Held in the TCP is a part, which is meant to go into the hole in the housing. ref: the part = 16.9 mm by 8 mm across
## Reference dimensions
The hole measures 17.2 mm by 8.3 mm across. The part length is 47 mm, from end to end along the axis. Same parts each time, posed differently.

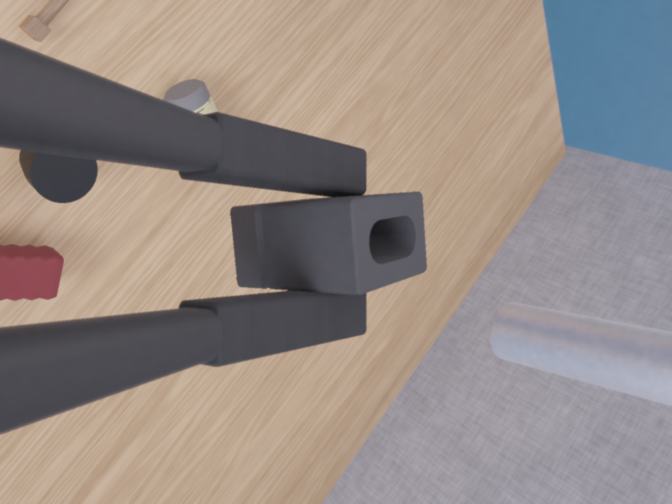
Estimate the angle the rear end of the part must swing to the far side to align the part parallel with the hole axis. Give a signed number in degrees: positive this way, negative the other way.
12
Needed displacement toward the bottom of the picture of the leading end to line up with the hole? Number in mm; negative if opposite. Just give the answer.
-14.5
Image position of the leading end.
(518, 331)

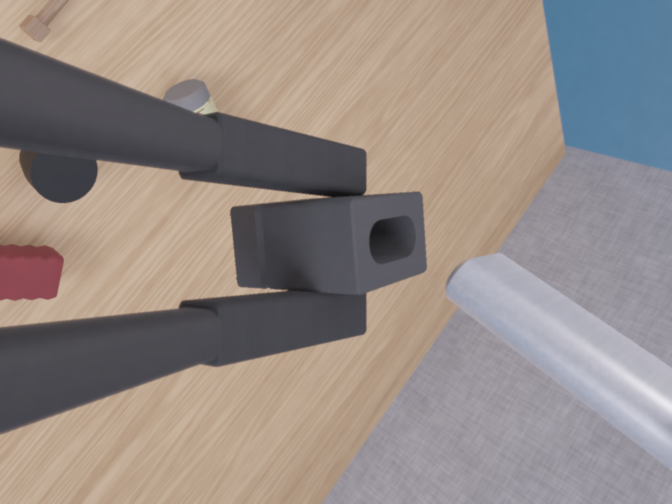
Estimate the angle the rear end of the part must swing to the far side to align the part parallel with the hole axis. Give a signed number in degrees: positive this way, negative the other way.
0
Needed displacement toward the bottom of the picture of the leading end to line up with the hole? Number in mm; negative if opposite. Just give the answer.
-5.7
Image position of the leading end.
(470, 271)
